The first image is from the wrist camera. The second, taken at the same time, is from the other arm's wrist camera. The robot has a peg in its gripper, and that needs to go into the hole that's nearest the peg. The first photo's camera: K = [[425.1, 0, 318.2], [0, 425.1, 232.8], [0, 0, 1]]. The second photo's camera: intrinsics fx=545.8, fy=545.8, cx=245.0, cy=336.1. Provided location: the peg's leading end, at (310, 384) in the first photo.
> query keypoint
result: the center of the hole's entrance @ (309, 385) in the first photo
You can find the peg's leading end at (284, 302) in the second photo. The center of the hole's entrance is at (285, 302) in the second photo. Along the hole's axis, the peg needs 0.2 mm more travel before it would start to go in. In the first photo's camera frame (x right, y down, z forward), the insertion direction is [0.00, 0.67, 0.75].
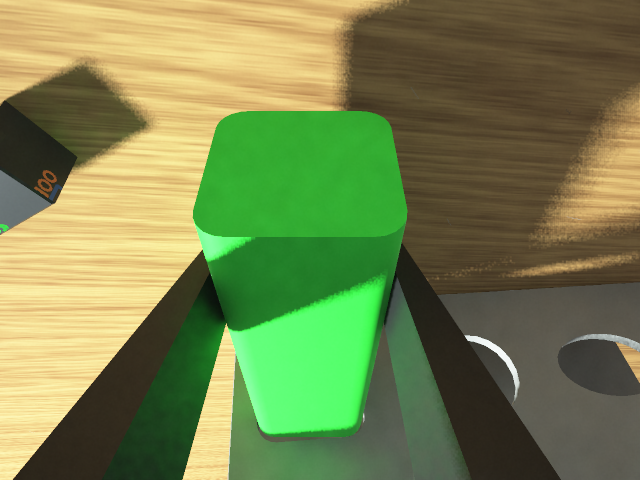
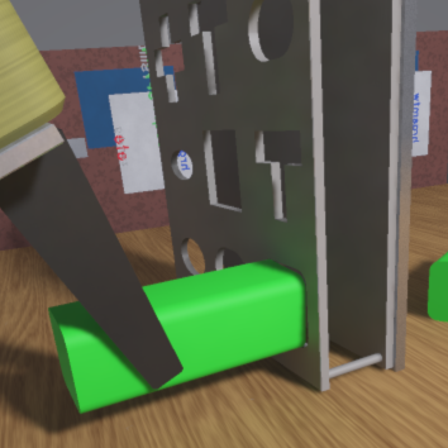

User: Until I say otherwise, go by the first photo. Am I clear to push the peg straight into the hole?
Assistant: Not yet. Turn the peg 4 degrees counterclockwise, as seen from its rear end. Then guide it straight in.
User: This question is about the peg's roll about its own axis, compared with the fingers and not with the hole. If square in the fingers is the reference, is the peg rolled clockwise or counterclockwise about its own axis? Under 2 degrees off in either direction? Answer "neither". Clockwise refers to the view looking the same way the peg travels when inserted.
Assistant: neither
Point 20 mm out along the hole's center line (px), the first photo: (308, 364)
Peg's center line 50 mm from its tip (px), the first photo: (308, 325)
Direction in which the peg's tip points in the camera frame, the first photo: [0.00, 0.67, 0.75]
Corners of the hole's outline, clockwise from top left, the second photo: (263, 256), (305, 272), (309, 351), (268, 327)
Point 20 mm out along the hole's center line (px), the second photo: (253, 310)
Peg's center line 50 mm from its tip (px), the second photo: (200, 324)
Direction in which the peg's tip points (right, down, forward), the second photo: [0.88, -0.25, 0.40]
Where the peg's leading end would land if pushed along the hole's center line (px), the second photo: (284, 302)
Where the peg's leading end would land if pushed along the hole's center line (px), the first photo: (310, 384)
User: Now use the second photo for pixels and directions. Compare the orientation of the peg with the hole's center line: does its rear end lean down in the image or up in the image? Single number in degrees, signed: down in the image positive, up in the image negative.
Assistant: 0
